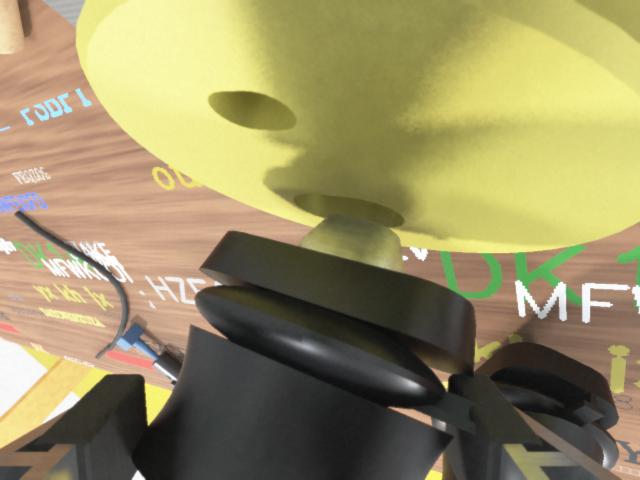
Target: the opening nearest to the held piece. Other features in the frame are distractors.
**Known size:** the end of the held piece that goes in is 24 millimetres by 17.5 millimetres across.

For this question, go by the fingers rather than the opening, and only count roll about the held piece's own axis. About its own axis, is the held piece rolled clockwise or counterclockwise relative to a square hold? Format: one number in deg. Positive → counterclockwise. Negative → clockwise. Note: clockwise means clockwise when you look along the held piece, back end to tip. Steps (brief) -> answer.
Across its tip, its midline runs from (328, 223) to (399, 238)
Square in the fingers, that would run from (326, 217) to (399, 244)
So it's rolled about 22° counterclockwise
So: 22
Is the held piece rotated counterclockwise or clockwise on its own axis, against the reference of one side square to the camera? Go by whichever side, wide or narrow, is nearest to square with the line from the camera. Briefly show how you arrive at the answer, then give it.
Across its tip, its midline runs from (328, 223) to (399, 238)
Square to the camera, that would run from (326, 216) to (399, 244)
So it's rolled about 24° counterclockwise
So: Counterclockwise
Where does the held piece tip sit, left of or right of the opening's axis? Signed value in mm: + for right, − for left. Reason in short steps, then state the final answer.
Tip at (362, 230), opening at (347, 211)
Gap along the axis ≈ 3.8 mm
Pushed straight in, it lands at (366, 214)
Its miss has a component of 18.8 px right
Scale that way ≈ 4.51 px/mm
Offset = 18.8 / 4.51 = 4.2 mm
So: 4.2
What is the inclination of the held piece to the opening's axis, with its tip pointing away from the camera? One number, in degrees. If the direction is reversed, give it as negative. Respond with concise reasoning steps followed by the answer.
If it were straight, the held piece would be seen about 76° from end-on
It's seen about 70° from end-on
Its back end leans 76 - 70 = 6° toward the camera, so its tip points away from the camera
So: 6
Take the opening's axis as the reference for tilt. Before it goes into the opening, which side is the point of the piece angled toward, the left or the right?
It's angled toward the right.
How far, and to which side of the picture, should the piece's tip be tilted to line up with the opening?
8° to the left
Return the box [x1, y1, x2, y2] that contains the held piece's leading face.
[326, 214, 400, 246]
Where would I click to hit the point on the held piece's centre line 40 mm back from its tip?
(290, 416)
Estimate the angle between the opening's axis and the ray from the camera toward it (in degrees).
74°
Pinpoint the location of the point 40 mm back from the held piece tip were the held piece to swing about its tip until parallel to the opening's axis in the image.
(318, 421)
